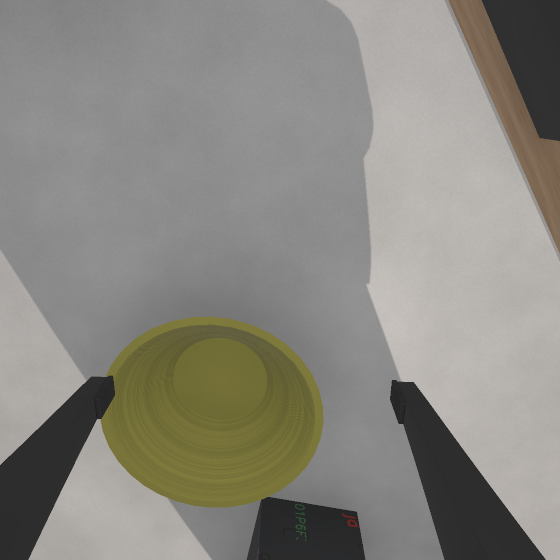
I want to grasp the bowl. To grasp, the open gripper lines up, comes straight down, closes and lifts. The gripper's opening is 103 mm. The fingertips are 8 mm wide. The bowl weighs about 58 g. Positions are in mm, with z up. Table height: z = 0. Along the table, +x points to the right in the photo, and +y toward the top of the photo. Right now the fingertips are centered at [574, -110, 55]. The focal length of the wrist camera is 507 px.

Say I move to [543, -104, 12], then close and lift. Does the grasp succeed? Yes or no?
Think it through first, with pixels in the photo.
Open fingertips: [75, 322] and [303, 325]
Their height above the table: 12 mm
Way in: clear.
The fingers overlap it by 24 mm from their tips.
They meet a corner or a slope.
That's too steep for friction to hold.
Answer: No

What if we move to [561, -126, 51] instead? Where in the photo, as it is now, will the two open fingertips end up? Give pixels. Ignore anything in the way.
[89, 414] and [352, 418]

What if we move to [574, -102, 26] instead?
[134, 333] and [378, 337]

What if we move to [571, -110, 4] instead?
[141, 326] and [361, 330]

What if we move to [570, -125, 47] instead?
[114, 406] and [372, 411]

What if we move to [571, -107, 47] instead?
[111, 368] and [378, 372]

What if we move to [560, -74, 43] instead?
[75, 283] and [352, 287]
